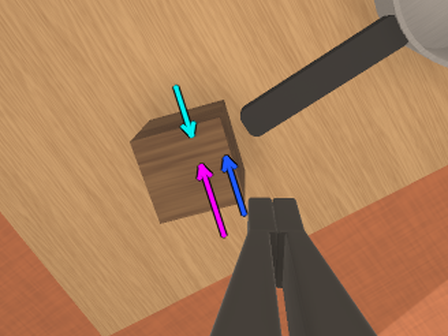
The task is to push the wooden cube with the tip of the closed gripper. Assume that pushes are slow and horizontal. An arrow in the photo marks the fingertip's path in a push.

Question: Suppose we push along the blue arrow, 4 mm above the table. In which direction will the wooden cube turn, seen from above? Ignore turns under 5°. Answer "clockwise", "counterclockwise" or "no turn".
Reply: counterclockwise

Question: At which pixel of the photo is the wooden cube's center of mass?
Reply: (193, 158)

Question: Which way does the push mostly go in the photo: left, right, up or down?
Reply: up

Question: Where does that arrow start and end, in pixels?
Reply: From (244, 214) to (226, 157)
